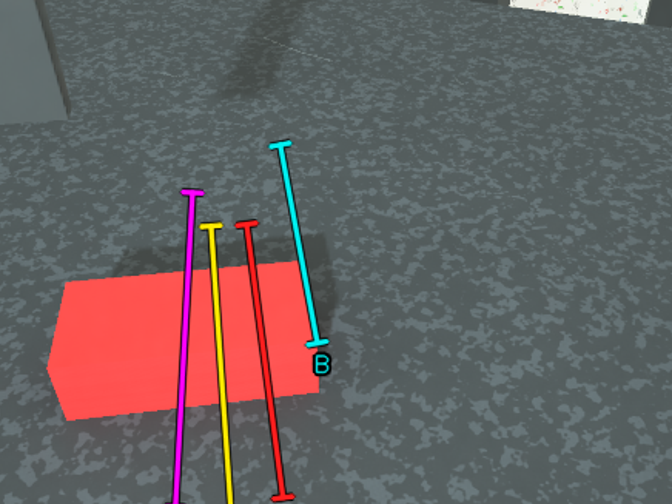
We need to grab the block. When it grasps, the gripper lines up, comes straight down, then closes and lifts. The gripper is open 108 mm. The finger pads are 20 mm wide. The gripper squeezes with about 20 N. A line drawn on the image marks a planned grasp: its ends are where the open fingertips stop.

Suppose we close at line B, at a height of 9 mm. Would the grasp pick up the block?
No.
